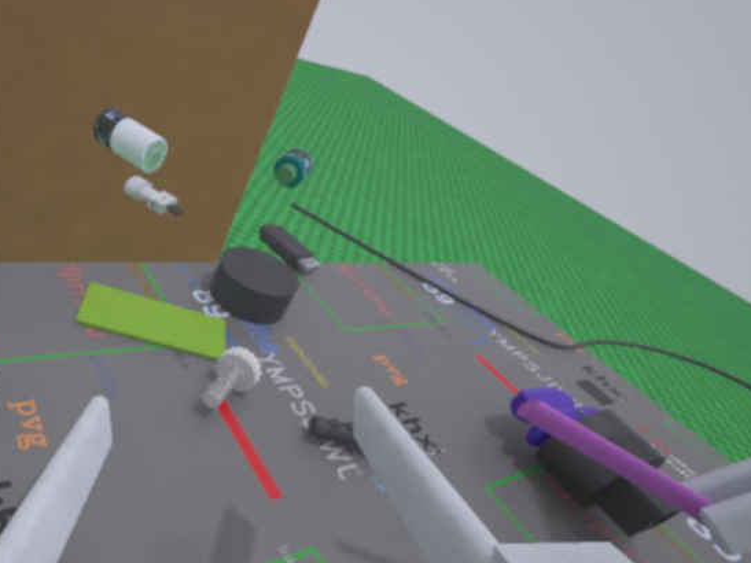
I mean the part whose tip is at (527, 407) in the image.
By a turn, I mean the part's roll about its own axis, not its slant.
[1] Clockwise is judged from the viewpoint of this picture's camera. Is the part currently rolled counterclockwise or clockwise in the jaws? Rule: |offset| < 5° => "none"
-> Clockwise
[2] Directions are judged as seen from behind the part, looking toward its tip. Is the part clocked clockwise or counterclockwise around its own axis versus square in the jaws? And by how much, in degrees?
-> Counterclockwise, 20°
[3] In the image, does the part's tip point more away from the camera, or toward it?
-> Toward
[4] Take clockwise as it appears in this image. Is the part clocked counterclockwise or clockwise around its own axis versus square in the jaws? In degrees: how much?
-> Clockwise, 20°
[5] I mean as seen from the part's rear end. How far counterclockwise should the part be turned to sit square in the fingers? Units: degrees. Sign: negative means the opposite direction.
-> -20
